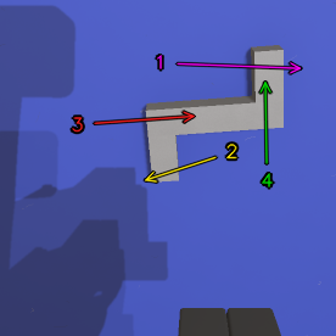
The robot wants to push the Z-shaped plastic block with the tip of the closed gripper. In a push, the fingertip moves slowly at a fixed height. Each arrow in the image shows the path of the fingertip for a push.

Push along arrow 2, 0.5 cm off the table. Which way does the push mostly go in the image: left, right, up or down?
left

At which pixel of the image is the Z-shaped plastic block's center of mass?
(214, 115)

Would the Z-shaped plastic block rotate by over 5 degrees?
Yes.
